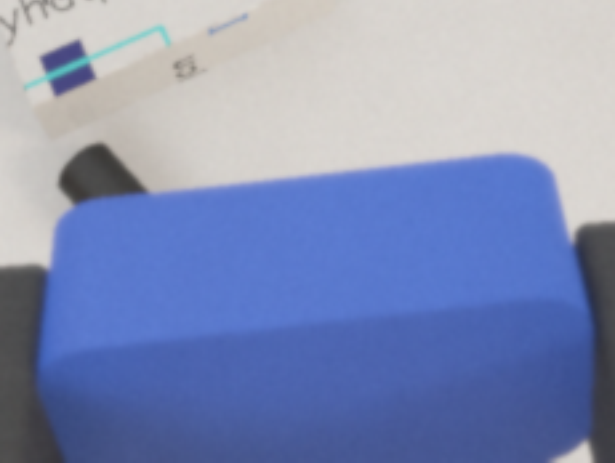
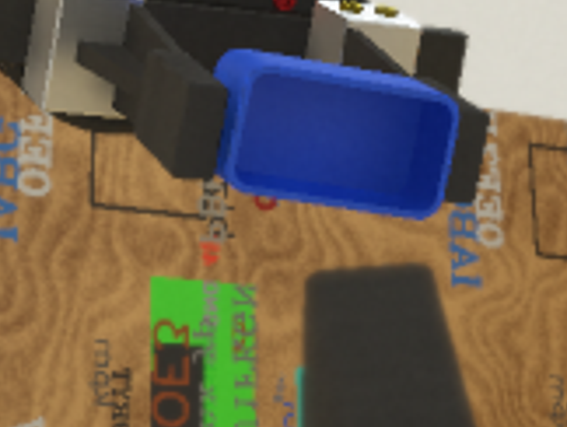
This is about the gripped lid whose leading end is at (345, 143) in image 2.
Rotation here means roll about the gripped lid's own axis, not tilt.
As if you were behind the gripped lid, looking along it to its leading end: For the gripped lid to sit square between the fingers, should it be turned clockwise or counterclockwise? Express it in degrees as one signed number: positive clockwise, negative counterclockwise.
+4

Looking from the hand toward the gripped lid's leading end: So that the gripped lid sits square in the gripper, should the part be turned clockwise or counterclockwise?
Clockwise

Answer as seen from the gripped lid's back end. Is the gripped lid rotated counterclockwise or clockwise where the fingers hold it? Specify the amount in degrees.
Counterclockwise, 4°

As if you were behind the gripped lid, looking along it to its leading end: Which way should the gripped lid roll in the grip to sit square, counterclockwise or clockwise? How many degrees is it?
Clockwise, 4°
